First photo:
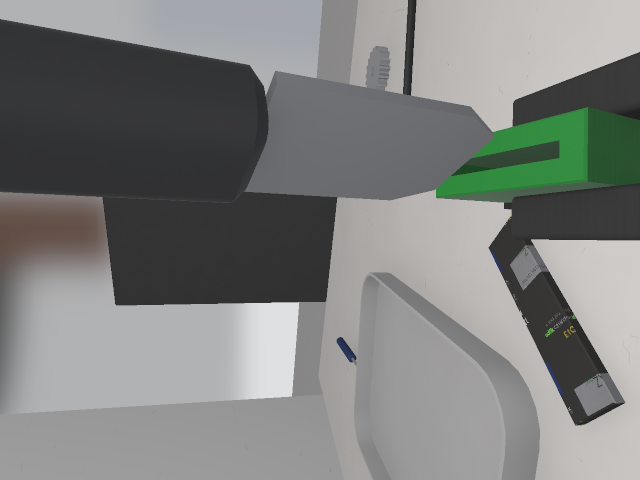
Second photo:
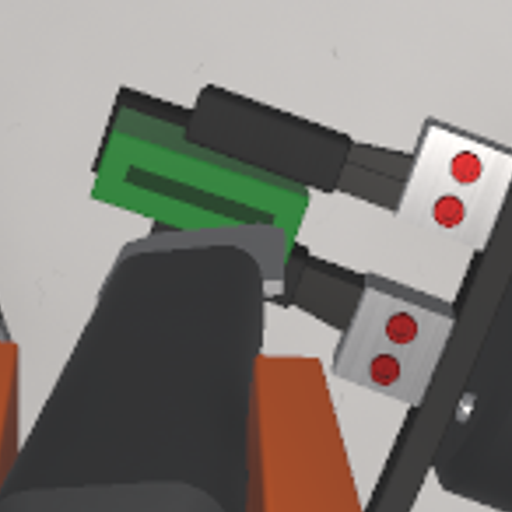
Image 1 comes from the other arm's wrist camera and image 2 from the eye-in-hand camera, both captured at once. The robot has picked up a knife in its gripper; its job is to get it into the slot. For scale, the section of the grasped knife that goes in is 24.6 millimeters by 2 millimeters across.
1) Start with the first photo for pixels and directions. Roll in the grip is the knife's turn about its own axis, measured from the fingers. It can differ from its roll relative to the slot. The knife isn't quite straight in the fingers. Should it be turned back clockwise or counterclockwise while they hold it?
It should be turned back clockwise, 9.7 degrees.
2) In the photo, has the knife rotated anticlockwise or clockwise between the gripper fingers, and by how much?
It has rotated 9.7° anticlockwise between the fingers.
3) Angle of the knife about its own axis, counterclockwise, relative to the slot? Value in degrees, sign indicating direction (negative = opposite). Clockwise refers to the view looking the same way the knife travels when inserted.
25.8
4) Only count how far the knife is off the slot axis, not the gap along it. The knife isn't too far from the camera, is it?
No, it isn't.
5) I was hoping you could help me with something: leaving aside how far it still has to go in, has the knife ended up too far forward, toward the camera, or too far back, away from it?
forward
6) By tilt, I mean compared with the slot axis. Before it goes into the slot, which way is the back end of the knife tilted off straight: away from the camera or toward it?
The back end is tilted 3.8° away from the camera.
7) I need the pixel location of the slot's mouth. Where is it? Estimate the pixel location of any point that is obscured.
(496, 160)
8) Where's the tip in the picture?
(461, 163)
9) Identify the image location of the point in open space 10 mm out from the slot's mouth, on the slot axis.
(459, 155)
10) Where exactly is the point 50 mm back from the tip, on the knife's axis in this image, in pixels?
(167, 131)
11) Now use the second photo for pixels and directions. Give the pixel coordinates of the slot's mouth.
(199, 198)
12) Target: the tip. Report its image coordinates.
(207, 231)
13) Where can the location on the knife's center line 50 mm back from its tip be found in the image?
(181, 319)
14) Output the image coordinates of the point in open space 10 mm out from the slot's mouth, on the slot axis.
(199, 212)
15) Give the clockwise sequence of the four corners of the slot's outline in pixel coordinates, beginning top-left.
(129, 164), (276, 215), (269, 232), (123, 181)
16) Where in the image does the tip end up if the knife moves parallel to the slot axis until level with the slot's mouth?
(208, 213)
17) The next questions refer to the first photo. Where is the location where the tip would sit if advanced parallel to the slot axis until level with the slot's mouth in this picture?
(505, 169)
